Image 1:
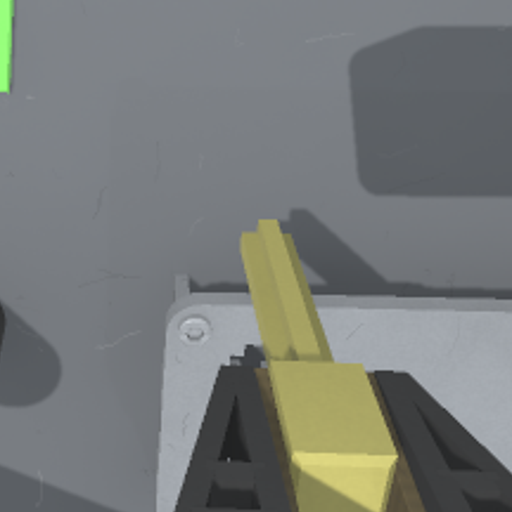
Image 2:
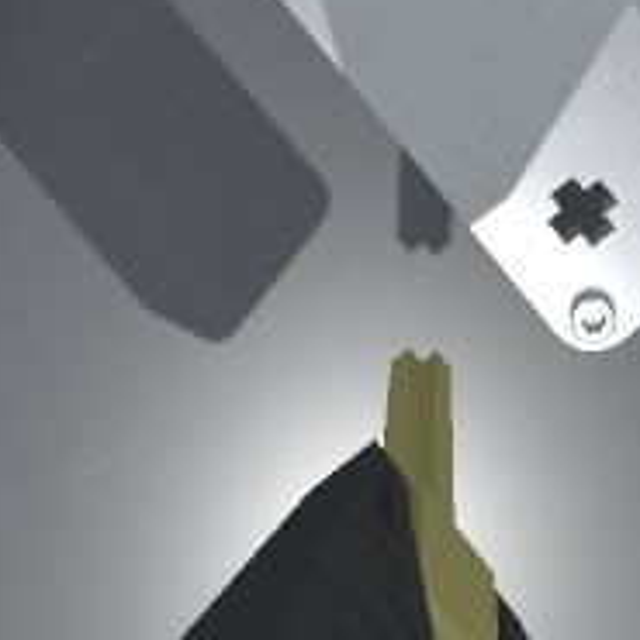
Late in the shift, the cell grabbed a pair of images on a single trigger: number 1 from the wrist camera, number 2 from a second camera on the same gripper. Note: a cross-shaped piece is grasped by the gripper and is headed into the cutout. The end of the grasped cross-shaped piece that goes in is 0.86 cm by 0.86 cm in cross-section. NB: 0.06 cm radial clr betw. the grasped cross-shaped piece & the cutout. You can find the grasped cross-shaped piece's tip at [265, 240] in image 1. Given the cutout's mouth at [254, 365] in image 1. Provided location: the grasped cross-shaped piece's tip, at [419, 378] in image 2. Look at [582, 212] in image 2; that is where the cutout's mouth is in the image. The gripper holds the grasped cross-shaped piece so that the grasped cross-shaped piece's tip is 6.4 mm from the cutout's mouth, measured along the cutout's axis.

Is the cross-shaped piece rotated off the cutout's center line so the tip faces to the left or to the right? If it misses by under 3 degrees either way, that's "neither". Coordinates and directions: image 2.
neither
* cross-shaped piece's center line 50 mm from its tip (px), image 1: [313, 411]

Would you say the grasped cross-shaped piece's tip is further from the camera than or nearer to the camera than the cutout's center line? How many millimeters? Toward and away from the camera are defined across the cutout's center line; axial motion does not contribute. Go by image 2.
further, 17.0 mm

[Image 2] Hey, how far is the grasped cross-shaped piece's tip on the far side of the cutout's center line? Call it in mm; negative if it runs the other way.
+17.0
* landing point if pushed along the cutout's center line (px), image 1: [260, 224]
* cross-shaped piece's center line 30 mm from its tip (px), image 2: [416, 483]
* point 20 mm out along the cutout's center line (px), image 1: [266, 428]
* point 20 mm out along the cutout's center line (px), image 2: [601, 256]
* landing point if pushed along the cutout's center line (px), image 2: [419, 360]
